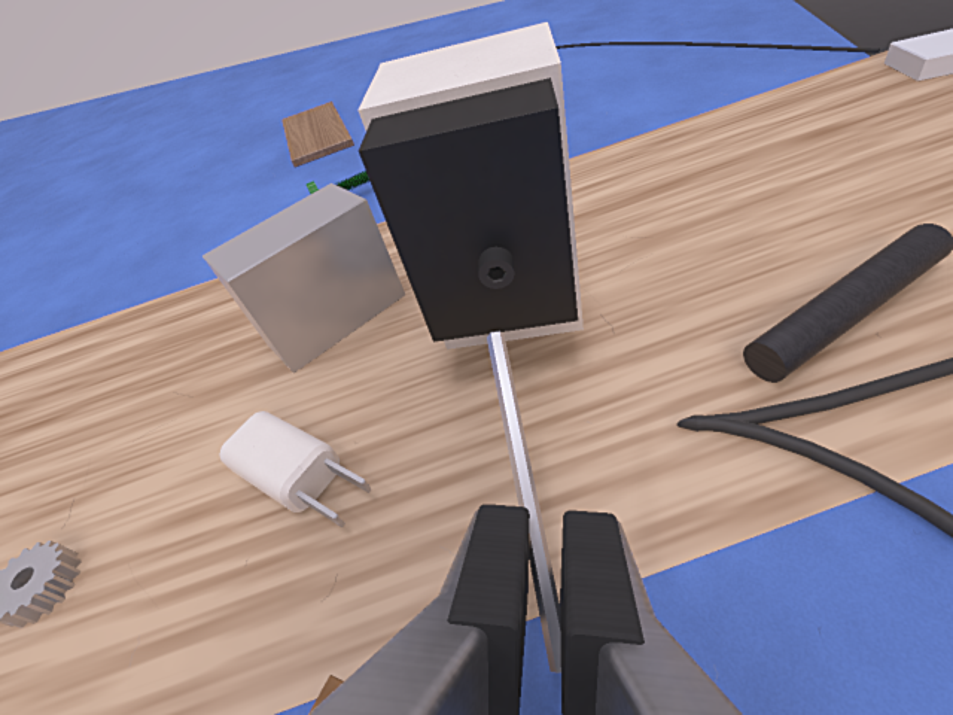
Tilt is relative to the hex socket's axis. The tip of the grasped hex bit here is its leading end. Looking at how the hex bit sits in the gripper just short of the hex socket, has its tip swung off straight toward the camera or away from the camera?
Its tip has swung 20.4° toward the camera.
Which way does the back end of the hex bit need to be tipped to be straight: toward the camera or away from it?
The back end needs to be tipped toward the camera.
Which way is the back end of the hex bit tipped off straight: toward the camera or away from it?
The back end is tipped away from the camera.
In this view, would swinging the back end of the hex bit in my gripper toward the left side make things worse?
No
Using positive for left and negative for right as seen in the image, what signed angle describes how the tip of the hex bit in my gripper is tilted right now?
9.3°
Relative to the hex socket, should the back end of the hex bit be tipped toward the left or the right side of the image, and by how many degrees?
Toward the left side, 9.3 degrees
